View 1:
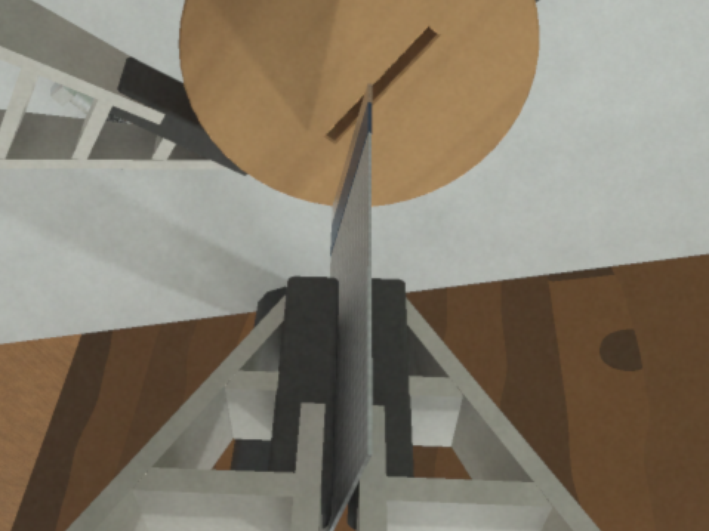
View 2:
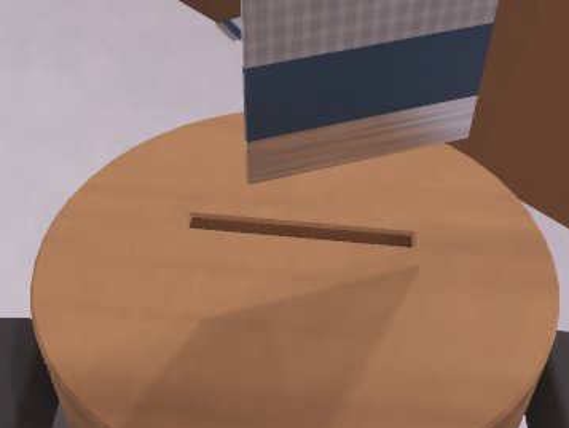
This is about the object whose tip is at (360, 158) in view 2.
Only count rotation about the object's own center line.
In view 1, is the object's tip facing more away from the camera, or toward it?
away
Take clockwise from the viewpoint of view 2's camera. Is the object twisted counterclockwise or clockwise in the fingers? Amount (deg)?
clockwise, 12°
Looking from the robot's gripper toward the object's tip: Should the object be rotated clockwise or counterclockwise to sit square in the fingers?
counterclockwise
